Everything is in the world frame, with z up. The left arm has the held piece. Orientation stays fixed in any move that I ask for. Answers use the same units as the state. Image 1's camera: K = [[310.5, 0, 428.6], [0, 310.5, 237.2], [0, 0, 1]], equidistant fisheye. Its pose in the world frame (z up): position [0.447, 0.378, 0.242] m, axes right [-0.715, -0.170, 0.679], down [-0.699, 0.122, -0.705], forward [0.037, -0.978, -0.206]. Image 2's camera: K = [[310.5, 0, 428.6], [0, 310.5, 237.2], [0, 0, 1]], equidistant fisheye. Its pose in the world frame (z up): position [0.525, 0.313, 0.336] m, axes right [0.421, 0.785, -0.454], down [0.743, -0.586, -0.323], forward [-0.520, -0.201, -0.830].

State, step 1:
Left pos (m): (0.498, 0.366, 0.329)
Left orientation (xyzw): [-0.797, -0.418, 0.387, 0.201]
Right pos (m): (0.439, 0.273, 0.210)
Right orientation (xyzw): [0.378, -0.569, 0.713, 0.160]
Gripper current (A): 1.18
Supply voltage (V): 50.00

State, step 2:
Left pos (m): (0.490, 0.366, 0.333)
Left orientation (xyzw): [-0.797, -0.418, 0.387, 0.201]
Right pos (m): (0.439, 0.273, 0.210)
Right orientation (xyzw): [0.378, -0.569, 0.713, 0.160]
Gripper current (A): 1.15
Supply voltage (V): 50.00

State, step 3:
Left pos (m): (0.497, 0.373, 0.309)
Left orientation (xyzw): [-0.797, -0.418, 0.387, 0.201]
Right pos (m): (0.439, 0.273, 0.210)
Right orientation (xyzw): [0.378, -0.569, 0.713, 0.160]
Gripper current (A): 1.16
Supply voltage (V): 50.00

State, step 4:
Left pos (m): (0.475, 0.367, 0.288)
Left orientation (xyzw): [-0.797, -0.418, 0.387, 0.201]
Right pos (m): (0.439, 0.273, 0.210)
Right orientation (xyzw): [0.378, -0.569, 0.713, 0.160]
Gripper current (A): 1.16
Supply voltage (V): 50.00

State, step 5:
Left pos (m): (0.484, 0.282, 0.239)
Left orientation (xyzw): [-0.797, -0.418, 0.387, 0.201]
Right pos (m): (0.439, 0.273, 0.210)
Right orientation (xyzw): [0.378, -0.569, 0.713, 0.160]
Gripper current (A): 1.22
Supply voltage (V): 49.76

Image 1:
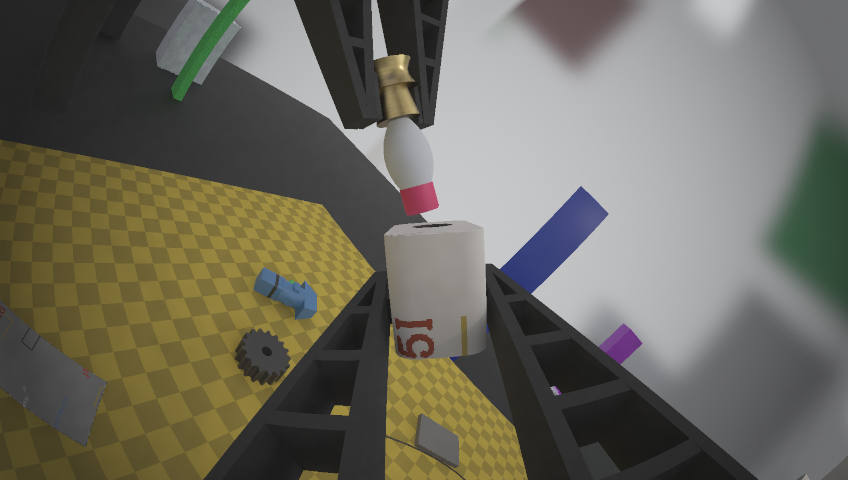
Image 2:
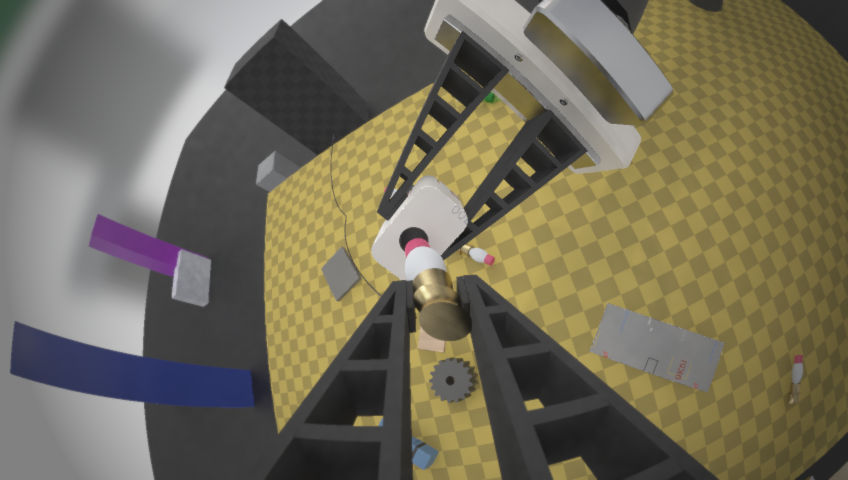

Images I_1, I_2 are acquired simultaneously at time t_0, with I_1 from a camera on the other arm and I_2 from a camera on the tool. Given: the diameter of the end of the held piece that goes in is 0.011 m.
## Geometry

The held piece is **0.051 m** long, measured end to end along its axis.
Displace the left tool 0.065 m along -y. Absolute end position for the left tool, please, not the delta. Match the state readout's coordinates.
(0.484, 0.217, 0.239)
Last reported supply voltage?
49.76 V
